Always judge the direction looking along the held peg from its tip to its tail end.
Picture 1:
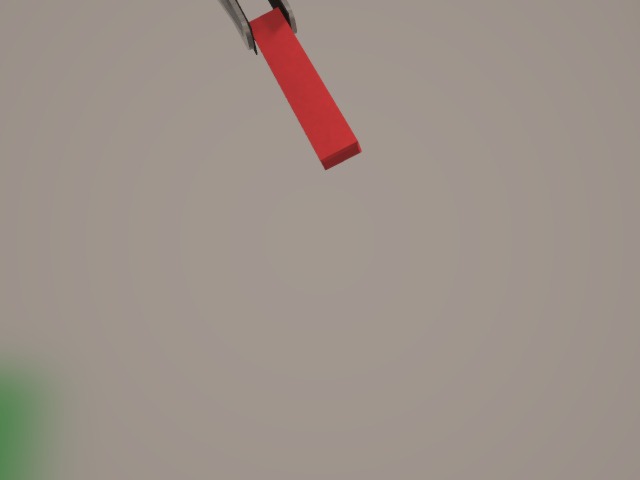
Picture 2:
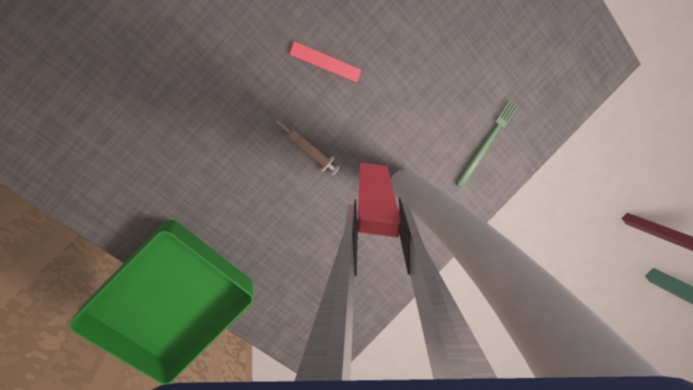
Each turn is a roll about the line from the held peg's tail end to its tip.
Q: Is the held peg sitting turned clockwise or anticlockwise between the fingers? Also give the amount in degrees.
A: Anticlockwise, 10°

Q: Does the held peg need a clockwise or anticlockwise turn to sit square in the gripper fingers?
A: Clockwise
